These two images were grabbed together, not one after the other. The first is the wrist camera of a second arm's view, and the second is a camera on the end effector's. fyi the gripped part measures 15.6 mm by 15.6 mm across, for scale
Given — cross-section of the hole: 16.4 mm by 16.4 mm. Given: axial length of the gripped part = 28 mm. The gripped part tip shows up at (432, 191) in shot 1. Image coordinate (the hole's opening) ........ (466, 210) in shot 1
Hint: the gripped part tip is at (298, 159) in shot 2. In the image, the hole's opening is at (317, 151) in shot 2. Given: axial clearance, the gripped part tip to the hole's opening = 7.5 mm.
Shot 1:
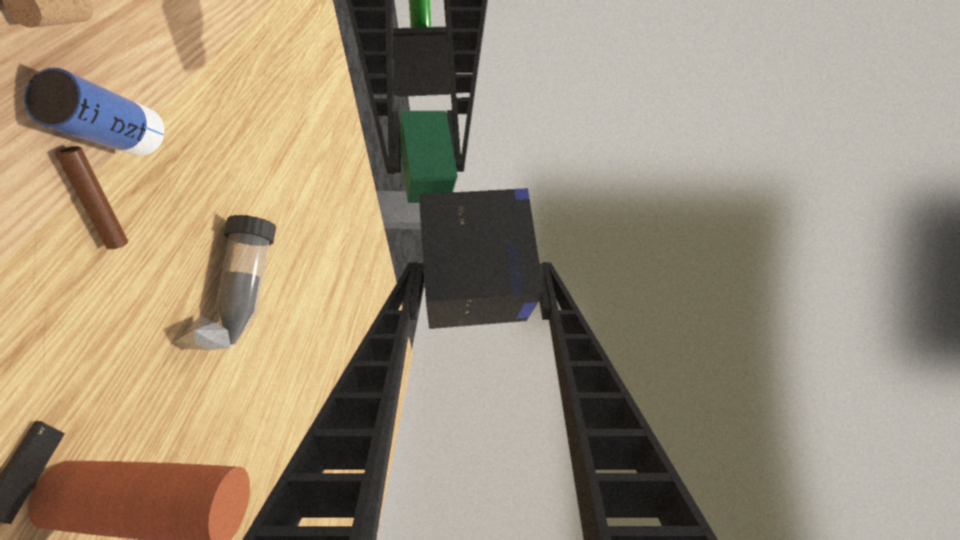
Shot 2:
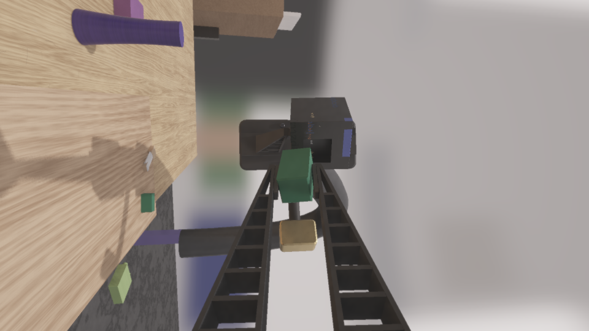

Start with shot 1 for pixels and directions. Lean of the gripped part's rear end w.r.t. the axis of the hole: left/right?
left

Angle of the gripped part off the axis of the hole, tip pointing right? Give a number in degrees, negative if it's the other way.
4

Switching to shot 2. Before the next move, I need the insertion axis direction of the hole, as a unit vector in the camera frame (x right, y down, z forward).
[0.01, -0.56, 0.83]

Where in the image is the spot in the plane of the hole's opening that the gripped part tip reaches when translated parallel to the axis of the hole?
(298, 152)

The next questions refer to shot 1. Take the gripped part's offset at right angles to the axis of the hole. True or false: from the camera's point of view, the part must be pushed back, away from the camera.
True

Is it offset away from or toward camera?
Toward

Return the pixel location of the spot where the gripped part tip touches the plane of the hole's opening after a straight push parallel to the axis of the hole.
(433, 211)

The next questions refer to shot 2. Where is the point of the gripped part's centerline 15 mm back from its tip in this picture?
(296, 175)

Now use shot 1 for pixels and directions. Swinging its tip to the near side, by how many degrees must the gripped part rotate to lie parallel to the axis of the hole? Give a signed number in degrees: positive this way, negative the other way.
0

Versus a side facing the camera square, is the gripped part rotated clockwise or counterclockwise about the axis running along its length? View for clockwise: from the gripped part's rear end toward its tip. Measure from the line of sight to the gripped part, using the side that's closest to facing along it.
counterclockwise

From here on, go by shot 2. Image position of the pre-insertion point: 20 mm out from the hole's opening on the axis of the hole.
(319, 170)

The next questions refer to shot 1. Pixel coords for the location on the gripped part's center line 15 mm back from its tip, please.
(426, 154)

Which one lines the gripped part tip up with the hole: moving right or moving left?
right

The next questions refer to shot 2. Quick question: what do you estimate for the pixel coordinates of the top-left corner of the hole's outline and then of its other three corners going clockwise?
(303, 139), (332, 138), (330, 162), (303, 163)

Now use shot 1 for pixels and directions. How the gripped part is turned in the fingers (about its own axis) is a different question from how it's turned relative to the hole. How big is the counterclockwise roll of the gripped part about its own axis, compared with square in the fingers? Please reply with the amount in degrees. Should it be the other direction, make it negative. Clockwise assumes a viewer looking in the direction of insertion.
8

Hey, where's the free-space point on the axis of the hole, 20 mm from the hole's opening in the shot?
(461, 160)

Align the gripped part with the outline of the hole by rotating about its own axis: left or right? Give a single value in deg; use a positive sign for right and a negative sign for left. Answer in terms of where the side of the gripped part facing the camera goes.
-8
